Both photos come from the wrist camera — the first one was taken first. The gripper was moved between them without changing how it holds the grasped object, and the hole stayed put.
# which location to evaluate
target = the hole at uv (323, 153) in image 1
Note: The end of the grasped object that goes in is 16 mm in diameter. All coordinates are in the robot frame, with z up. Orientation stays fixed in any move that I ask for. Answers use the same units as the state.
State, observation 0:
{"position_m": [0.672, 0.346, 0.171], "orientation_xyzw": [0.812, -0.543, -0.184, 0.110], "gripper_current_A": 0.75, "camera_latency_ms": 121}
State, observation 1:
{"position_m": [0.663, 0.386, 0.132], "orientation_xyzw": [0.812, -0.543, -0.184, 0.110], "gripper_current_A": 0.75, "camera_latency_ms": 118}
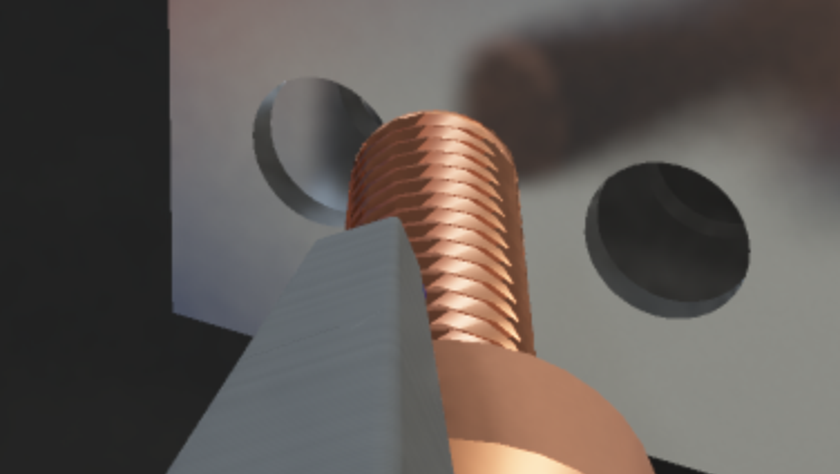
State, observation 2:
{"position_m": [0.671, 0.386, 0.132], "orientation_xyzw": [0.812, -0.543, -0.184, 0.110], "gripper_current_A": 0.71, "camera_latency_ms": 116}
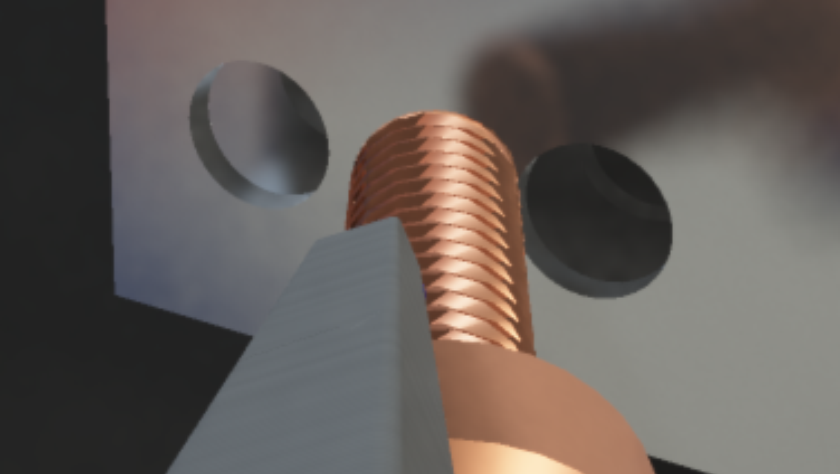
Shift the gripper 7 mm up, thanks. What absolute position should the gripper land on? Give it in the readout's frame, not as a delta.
[0.671, 0.386, 0.139]
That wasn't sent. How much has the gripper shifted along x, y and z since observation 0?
[-0.001, 0.040, -0.039]
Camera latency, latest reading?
116 ms
